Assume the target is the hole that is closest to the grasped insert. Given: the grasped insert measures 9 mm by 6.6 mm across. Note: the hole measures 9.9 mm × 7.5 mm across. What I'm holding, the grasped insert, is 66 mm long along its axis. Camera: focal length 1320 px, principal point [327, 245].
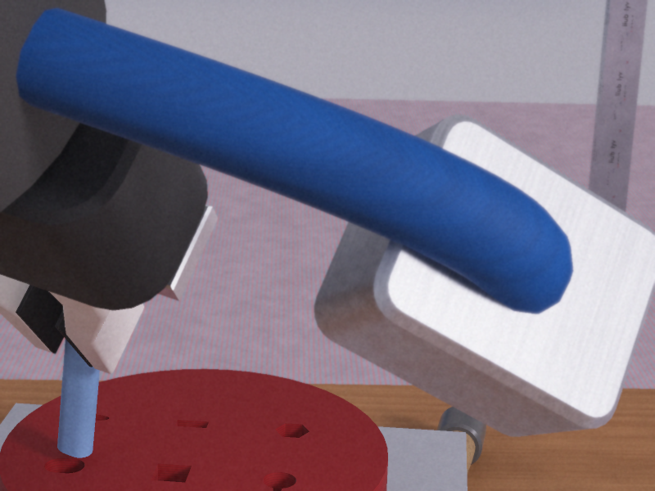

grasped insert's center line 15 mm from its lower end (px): [79, 397]
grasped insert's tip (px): [75, 448]
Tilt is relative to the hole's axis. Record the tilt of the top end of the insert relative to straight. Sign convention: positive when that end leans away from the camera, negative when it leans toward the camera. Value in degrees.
-10°
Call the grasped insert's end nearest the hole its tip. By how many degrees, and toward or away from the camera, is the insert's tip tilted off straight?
10 degrees, away from the camera.
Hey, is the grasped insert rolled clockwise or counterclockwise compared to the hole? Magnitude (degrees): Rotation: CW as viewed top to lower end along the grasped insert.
16 deg clockwise
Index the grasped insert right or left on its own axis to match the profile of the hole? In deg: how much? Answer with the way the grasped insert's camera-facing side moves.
16 deg right
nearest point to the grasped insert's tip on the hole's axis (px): [64, 451]
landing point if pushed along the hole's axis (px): [75, 462]
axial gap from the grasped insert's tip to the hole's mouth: 3.9 mm
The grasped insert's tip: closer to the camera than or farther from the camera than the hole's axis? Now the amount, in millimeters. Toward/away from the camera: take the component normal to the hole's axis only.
1.4 mm farther
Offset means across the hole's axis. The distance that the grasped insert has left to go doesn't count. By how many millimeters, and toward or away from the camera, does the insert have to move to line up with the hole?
1.4 mm toward the camera.
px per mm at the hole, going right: 4.1
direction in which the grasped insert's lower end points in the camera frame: [-0.15, 0.88, 0.45]
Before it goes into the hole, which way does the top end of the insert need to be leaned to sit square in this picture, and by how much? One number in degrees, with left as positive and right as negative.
5°
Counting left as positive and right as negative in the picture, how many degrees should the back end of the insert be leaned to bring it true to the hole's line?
5°
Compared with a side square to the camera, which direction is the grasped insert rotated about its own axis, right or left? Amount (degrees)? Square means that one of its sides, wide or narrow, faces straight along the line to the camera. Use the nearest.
28 deg left
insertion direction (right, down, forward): [-0.03, 0.95, 0.32]
